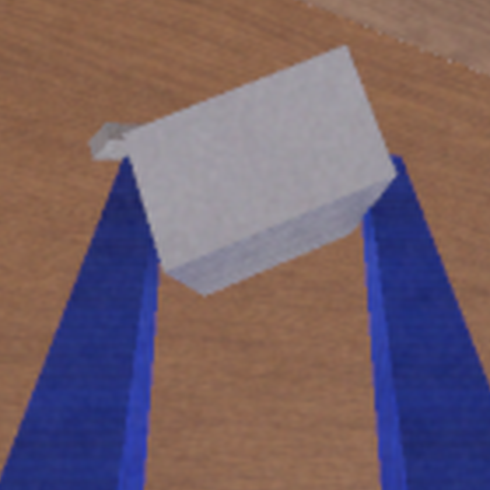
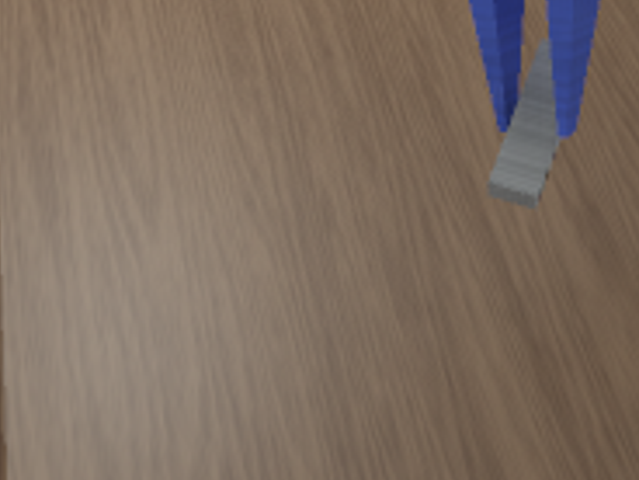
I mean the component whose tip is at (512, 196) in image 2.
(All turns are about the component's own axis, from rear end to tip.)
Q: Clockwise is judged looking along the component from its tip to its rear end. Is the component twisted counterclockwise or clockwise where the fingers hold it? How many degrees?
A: Clockwise, 21°

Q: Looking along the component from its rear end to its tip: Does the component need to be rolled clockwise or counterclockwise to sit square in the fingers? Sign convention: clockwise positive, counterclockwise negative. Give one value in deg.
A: 21
